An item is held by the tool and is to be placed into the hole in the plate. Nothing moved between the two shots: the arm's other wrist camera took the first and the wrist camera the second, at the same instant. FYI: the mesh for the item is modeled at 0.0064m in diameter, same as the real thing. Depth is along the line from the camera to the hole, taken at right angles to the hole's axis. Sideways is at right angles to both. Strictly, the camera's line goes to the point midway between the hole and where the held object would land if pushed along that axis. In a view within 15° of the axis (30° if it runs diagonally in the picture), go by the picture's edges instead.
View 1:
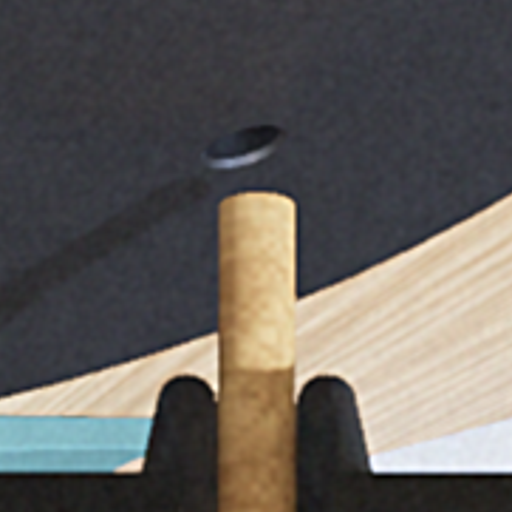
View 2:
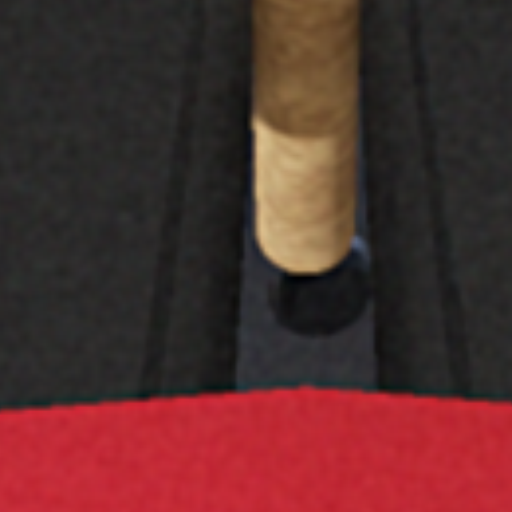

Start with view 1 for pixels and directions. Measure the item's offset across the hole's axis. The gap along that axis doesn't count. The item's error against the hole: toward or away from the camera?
Away

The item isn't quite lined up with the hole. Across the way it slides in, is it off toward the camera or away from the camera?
away

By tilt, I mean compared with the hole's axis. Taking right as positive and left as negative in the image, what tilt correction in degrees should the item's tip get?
-16°
